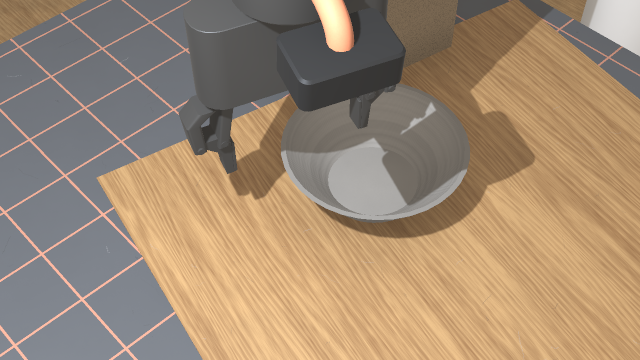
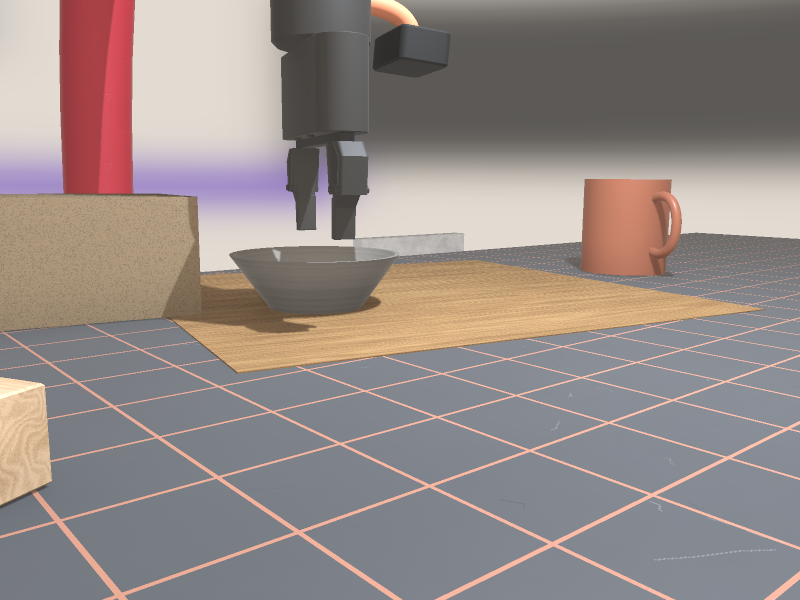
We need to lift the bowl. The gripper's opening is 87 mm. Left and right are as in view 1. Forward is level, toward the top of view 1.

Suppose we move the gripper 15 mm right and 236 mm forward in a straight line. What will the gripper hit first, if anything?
The box
